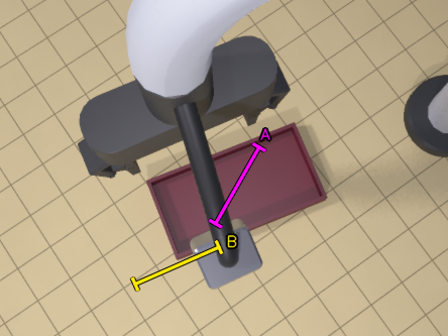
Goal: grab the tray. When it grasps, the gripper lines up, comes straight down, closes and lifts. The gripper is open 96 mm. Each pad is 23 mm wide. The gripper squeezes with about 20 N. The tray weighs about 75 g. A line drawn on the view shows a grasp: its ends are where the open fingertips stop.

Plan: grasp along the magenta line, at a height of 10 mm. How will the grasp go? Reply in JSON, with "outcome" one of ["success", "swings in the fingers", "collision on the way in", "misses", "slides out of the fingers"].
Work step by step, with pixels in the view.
Open fingertips: (215, 223) and (259, 147)
Way in: a finger hits the tray at (250, 139).
Answer: {"outcome": "collision on the way in"}
